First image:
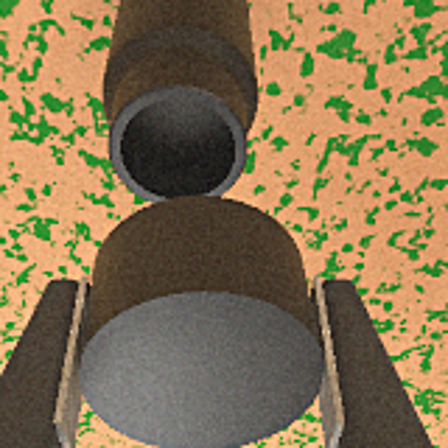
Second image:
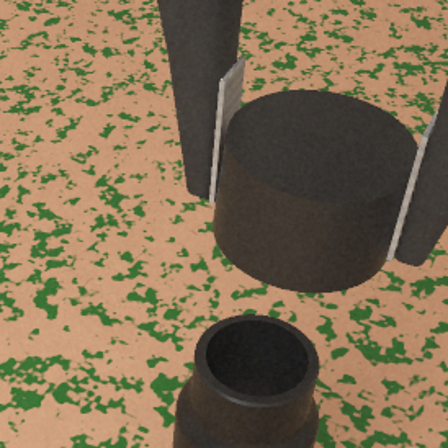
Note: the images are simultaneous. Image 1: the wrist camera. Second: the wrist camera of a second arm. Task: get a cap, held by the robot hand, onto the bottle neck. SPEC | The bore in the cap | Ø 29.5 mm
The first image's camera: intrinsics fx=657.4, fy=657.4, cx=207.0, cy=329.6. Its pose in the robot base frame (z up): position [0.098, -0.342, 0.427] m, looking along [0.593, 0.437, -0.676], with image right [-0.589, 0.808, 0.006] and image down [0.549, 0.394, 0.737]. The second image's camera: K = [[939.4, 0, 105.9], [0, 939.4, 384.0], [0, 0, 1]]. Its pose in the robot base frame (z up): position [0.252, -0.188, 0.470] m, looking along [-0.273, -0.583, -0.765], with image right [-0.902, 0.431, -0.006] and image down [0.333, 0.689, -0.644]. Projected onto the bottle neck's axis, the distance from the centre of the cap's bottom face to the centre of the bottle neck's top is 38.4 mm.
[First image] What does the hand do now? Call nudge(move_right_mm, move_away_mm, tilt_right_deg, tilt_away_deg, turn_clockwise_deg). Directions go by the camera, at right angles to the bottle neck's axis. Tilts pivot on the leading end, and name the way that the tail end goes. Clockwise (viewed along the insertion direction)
nudge(-4.2, 0.1, -2, 2, 0)
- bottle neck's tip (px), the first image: (178, 152)
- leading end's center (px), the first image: (198, 283)
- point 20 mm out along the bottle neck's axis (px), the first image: (175, 213)
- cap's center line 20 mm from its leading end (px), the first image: (202, 377)
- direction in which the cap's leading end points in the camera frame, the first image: [-0.03, -0.71, 0.70]
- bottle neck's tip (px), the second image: (256, 357)
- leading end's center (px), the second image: (300, 233)
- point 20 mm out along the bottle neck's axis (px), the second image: (268, 294)
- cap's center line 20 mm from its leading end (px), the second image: (321, 147)
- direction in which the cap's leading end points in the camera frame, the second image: [-0.03, 0.66, 0.75]
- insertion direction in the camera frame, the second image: [0.01, 0.64, 0.77]
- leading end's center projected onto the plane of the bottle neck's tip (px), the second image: (274, 363)
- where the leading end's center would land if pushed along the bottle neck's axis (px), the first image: (199, 152)
